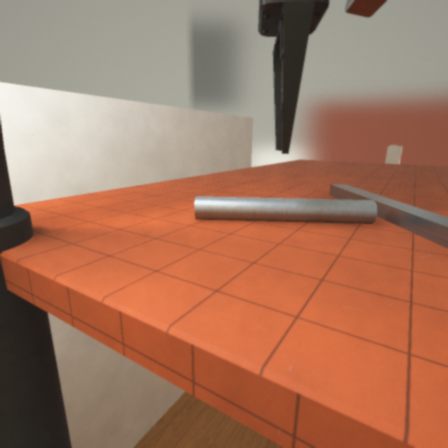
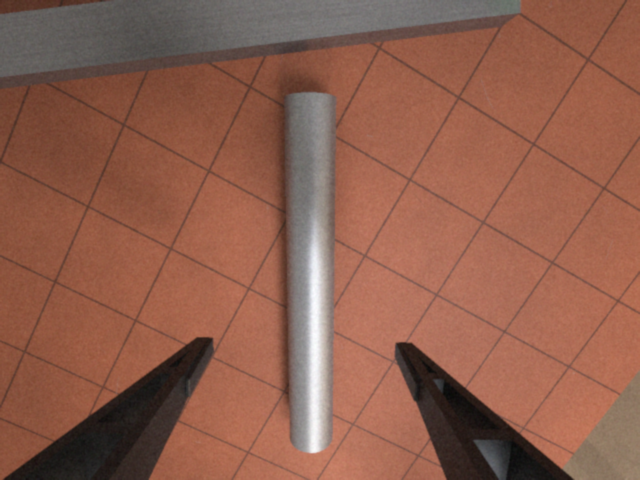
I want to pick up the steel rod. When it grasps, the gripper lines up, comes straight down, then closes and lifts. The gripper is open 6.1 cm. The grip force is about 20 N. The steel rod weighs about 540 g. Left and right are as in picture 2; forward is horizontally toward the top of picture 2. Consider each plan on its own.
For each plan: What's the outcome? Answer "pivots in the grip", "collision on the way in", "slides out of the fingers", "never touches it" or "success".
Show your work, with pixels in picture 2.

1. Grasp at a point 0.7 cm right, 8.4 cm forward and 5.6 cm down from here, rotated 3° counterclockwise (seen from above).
Open fingertips: [251, 110] and [389, 109]
Their height above the table: 1.0 cm
Way in: clear.
The fingers overlap it by 1.2 cm from their tips.
Width at the pads: 2.2 cm
Once gripped, the pads press on it head-on.
Weight: about 540 g
Center of mass: [310, 283], 8.0 cm horizontally from the middle of where it's gripped
That's more twist than the pads can resist.
Answer: pivots in the grip

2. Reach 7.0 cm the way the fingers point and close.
Open fingertips: [249, 280] and [364, 283]
Their height above the table: -0.4 cm
Way in: a finger hits the table at [367, 290].
Answer: collision on the way in

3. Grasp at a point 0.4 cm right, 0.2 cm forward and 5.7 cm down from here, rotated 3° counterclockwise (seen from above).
Open fingertips: [252, 287] and [377, 285]
Their height above the table: 0.9 cm
Way in: clear.
The fingers overlap it by 1.3 cm from their tips.
Width at the pads: 2.2 cm
Once gripped, the pads press on it head-on.
Weight: about 540 g
Center of mass: [310, 283], 0.2 cm horizontally from the middle of where it's gripped
The pads can hold that.
Answer: success
